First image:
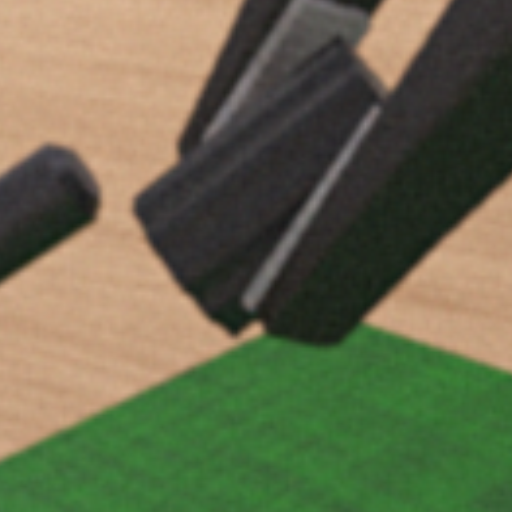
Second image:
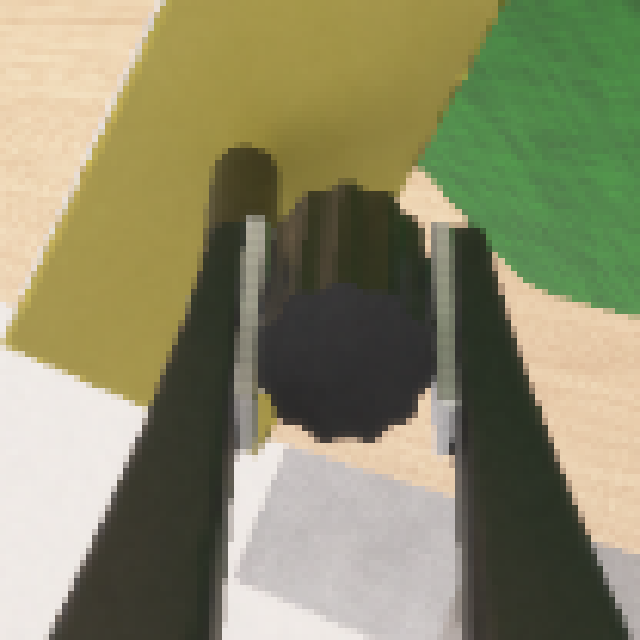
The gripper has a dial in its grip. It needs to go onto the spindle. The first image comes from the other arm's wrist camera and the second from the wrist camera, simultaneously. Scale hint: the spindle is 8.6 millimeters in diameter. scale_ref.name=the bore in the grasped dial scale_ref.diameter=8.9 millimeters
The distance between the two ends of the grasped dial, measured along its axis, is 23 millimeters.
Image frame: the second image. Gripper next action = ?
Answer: Tilt the dial's tail end 4 degrees right and 3 degrees to the near side, pivoting on its leading end. Shift the dial 11 mm left and 6 mm to the far side. Then slide it straight on.
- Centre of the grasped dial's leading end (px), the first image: x=185, y=267
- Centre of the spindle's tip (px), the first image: x=85, y=172
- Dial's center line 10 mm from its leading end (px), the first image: x=273, y=198
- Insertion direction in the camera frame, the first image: [-0.81, 0.55, 0.18]
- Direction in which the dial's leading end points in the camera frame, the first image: [-0.77, 0.62, 0.17]
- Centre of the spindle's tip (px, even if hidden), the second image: x=237, y=296
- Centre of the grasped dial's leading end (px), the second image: x=349, y=254
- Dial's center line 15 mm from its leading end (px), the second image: x=346, y=321
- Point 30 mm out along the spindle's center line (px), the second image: x=228, y=431
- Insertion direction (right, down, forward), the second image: [-0.01, -0.32, 0.95]
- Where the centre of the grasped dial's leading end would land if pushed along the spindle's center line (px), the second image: x=347, y=241
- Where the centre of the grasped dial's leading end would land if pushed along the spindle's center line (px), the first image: x=150, y=290
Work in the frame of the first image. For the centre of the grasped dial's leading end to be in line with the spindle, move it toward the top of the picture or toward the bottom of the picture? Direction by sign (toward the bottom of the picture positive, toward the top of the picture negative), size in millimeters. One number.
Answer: -12
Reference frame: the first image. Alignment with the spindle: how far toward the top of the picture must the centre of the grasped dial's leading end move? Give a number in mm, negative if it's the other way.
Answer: 12
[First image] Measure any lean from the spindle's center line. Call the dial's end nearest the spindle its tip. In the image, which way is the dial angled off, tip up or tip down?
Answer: Tip down
